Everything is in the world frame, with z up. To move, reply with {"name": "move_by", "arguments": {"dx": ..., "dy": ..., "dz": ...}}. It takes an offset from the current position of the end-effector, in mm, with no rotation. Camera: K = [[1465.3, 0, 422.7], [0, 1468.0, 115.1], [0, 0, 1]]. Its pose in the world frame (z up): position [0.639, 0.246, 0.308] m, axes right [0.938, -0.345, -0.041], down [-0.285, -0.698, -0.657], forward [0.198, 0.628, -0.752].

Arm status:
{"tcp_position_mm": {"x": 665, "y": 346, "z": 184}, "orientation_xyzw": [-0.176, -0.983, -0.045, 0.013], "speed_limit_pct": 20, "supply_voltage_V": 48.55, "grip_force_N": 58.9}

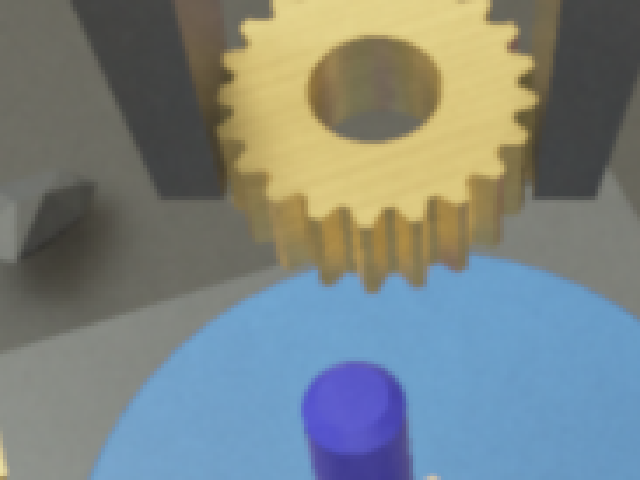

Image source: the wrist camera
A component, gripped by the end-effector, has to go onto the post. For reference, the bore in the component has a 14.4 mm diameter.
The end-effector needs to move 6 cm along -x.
{"name": "move_by", "arguments": {"dx": -60, "dy": 0, "dz": 0}}
